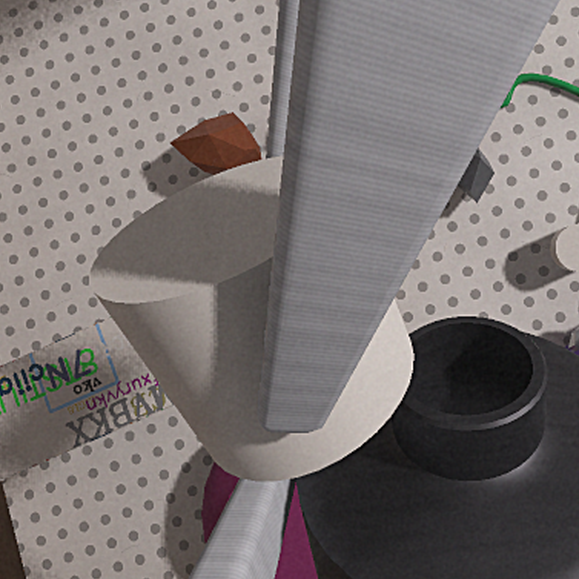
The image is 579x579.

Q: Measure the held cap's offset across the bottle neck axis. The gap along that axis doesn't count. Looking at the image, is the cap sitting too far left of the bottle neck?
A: Yes

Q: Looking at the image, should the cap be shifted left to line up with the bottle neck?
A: No

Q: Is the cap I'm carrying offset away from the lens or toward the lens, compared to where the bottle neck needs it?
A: It's offset toward the lens.

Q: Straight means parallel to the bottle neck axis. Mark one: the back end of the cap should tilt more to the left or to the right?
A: right
